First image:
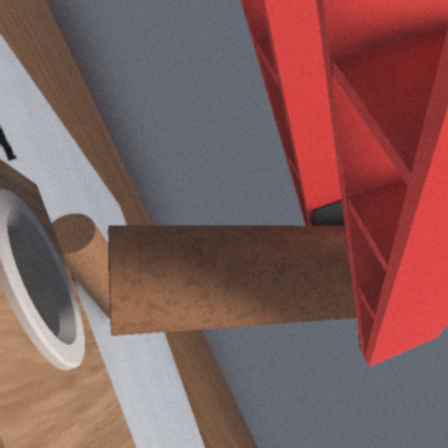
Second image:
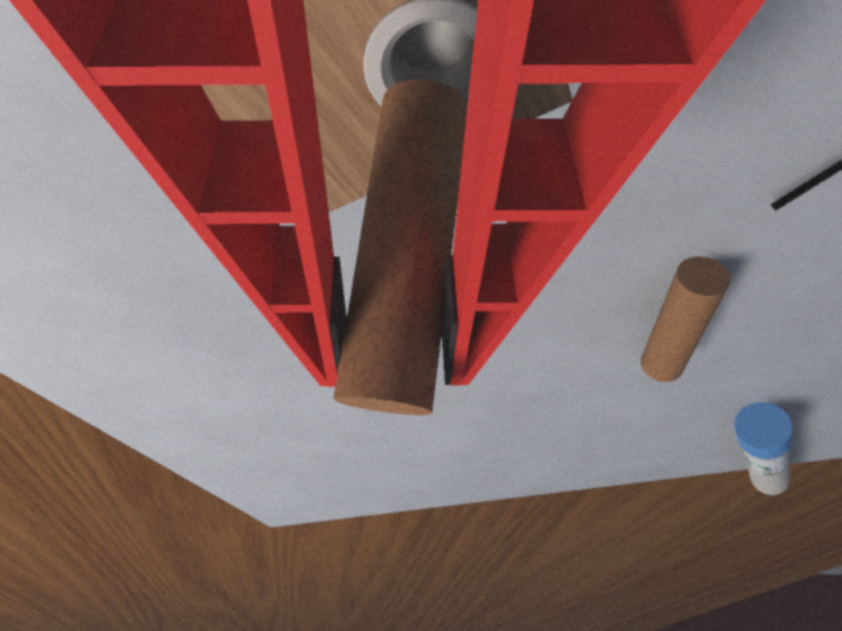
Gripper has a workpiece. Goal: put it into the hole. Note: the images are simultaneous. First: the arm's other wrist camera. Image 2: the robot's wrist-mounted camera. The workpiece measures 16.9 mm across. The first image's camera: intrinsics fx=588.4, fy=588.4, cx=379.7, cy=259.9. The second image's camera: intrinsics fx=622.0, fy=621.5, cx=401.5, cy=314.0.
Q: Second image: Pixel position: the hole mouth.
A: [434, 68]
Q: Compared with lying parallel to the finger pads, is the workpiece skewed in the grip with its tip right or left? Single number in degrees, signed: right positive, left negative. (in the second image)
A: 8
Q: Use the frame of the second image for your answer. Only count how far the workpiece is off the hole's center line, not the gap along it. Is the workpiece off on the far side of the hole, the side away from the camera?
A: Yes
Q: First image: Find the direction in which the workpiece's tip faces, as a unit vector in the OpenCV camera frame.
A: [-0.90, 0.02, -0.43]
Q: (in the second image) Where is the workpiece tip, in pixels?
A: [425, 107]
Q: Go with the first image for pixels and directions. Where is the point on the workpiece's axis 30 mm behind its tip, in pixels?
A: [298, 273]
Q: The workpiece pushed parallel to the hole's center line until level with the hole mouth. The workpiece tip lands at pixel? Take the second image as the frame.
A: [424, 83]
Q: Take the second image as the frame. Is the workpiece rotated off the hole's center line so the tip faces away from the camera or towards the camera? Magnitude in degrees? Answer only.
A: Towards, 19°
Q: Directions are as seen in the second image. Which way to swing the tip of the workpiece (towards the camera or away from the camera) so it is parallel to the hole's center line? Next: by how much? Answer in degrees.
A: Away, 19°
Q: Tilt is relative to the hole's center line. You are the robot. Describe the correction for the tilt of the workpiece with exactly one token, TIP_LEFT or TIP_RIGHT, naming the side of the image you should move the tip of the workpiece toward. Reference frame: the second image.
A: TIP_LEFT
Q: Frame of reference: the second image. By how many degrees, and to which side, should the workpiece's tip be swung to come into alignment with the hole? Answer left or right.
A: 10 degrees, left
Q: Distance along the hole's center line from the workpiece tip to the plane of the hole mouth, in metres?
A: 0.008 m
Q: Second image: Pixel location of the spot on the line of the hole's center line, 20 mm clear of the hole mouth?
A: [439, 134]
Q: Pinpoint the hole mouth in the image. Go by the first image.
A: [44, 277]
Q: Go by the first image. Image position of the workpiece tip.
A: [109, 280]
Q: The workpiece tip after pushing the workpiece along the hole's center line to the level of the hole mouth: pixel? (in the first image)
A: [56, 299]
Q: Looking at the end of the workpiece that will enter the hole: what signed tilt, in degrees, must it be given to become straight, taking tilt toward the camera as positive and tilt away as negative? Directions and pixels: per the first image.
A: -10°
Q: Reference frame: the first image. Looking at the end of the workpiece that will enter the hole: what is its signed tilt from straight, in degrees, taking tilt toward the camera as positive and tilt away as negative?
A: 10°
